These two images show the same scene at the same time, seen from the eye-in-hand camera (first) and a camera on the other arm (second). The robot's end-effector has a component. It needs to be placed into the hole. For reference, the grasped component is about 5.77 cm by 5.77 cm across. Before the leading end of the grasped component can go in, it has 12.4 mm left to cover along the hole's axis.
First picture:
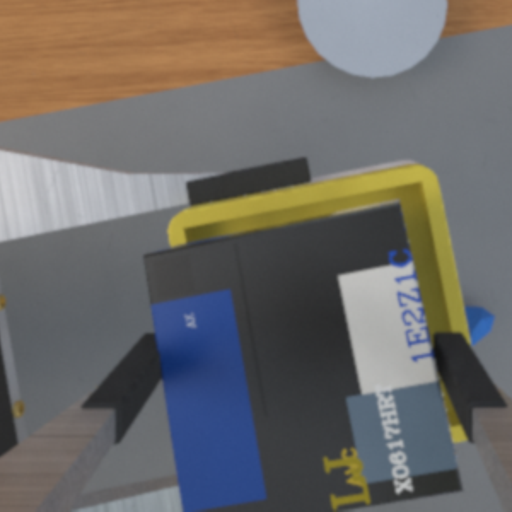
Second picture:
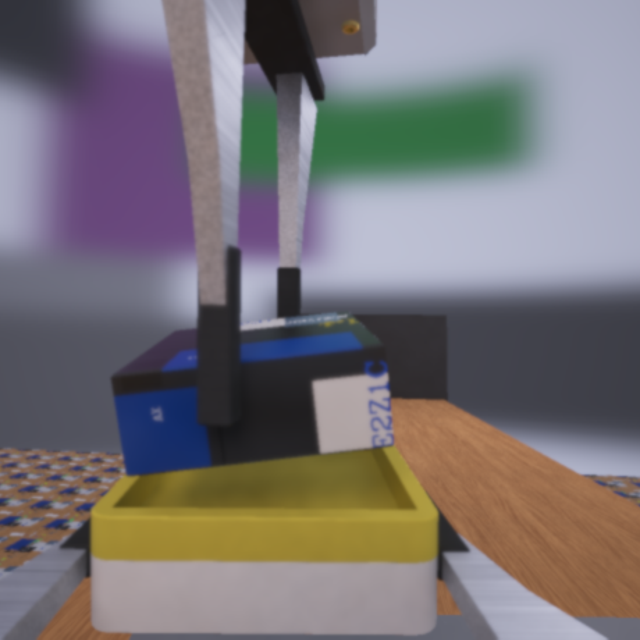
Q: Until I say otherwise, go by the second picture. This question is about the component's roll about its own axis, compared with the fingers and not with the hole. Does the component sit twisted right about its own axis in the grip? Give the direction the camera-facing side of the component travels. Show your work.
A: Across its leading end, its midline runs from [161, 429] to [370, 405]
Square in the fingers, that would run from [168, 421] to [372, 412]
So it's rolled about 12° right
So: yes
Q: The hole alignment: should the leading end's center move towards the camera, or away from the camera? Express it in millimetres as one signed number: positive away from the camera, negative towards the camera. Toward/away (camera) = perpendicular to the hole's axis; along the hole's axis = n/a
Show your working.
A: The second picture: leading end at [266, 417], hole at [272, 457]
The first picture: leading end at [310, 338], hole at [326, 325]
Let g be the gap along the axis, d the offset away from the second picture's camera, and s the offset to the right in the second picture
s ≈ -1.8 mm
In the second picture it looks 10.7 mm out along the axis: 0.95 g + 0.32 d = 10.7
In the first picture it looks -3.9 mm across the axis (right is positive): 0.96 d + 0.26 s = -3.9
Solving: g = 12.5 mm, d = -3.6 mm
So: 3.6
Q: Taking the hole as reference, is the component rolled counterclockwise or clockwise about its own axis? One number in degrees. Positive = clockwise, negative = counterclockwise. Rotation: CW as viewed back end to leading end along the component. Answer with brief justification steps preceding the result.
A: Across its leading end, its midline runs from [161, 429] to [370, 405]
Matched to the hole, that would run from [161, 428] to [371, 405]
So it's rolled about 1° counterclockwise
So: -1
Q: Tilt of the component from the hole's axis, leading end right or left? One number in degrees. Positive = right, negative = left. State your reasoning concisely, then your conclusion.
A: Leading end at [266, 417]
20 mm back along its center line: [257, 345]
If it were straight, that would be at [266, 344]
The difference has a component of 9.2 px left
At about 3.7 px/mm, that's 9.2 / 3.7 = 2.5 mm
Its back end leans asin(2.5 / 20) = 7° that way, so its leading end points right
So: 7
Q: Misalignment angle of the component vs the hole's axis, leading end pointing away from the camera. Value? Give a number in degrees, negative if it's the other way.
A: 5
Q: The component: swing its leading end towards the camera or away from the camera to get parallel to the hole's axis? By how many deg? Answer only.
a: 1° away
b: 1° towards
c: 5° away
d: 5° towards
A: d
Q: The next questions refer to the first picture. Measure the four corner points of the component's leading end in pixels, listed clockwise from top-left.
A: [179, 244], [399, 199], [453, 442], [218, 482]
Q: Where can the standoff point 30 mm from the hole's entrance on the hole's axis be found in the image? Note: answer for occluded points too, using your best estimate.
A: [325, 372]
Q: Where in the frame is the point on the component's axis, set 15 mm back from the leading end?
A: [300, 356]
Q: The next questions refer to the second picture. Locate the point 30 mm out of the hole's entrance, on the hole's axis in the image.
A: [273, 351]
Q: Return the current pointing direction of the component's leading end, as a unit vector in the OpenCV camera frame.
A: [0.11, 0.99, 0.11]
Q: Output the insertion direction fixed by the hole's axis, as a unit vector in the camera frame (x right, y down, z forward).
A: [-0.01, 1.00, 0.02]
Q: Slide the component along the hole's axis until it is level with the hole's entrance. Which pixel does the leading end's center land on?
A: [266, 462]
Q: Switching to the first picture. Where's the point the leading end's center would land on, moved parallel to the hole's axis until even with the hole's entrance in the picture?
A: [311, 321]
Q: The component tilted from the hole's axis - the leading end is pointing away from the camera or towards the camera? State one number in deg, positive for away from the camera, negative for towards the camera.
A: 5
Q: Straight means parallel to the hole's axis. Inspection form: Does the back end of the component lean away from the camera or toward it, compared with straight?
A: The back end leans 5° toward the camera.
